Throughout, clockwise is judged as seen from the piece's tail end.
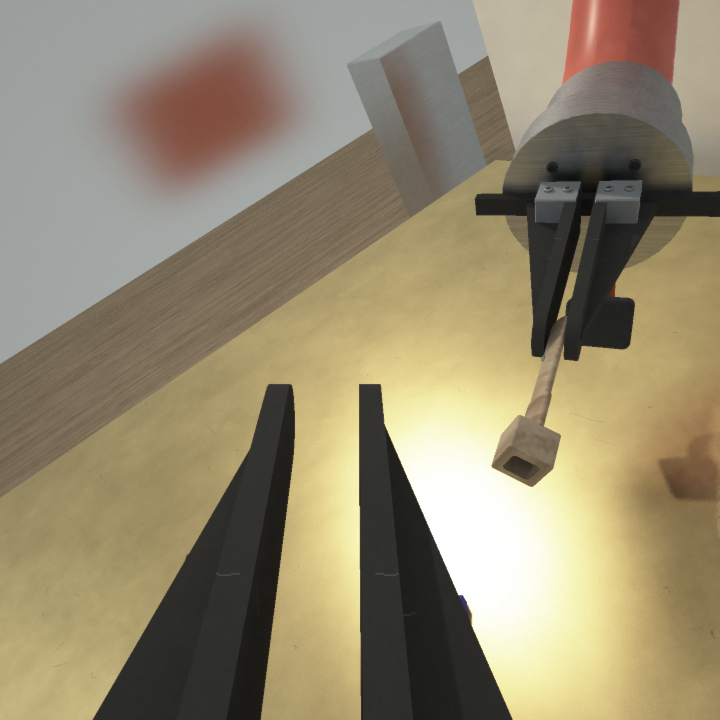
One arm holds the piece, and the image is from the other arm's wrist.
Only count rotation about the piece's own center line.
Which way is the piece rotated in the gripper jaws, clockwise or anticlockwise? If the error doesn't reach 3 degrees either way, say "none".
Anticlockwise
